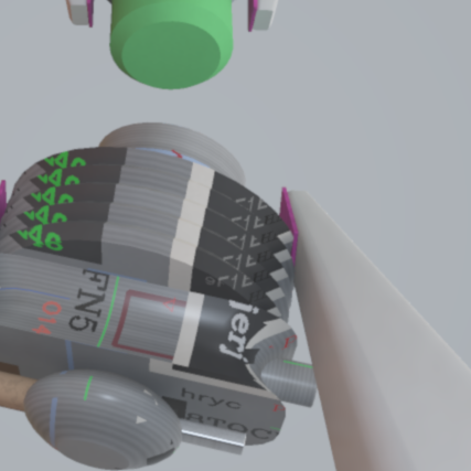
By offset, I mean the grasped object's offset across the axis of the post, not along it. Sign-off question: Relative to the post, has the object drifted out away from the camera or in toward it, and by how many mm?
Out away from the camera, 11 mm
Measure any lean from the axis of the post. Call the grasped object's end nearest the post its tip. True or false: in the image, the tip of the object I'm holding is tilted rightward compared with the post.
True
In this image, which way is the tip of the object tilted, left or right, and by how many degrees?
Right, 12 degrees
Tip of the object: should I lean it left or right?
Left.
